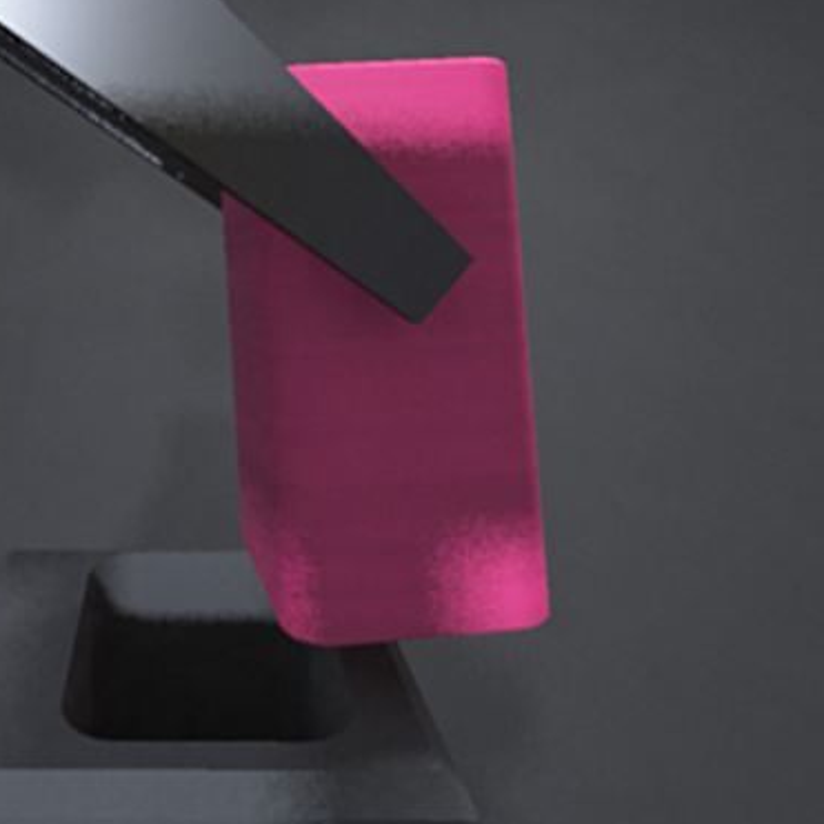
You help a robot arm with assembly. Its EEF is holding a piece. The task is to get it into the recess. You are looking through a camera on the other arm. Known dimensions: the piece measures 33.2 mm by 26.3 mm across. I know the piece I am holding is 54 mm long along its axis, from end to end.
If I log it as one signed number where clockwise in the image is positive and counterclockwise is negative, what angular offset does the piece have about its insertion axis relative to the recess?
-4.3°
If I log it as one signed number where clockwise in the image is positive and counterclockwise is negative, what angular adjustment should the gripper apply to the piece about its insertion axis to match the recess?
4.3°
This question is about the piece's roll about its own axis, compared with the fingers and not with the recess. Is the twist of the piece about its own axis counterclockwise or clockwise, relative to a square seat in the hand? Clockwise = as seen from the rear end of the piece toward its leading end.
Counterclockwise
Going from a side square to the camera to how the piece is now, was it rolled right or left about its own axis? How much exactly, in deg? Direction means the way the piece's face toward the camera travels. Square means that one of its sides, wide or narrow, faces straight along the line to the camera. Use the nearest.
Right, 16.4°
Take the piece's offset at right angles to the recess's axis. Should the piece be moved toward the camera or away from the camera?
toward the camera
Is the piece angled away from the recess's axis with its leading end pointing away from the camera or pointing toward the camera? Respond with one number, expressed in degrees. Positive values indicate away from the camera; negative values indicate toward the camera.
-6.1
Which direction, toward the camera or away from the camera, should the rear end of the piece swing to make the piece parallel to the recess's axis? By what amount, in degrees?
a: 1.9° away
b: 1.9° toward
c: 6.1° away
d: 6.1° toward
d
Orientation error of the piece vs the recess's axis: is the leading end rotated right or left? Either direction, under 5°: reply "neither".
neither
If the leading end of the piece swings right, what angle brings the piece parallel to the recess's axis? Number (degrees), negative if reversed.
-3.9
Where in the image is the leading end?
(374, 571)
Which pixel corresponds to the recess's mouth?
(203, 629)
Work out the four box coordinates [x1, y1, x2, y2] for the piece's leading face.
[241, 517, 560, 649]
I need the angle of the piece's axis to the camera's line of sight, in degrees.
69.0°
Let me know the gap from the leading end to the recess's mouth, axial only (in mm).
6.1 mm
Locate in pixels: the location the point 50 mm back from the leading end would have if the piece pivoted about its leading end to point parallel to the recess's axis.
(379, 125)
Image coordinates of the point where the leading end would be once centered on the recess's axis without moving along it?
(203, 576)
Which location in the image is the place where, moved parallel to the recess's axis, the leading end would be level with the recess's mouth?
(373, 623)
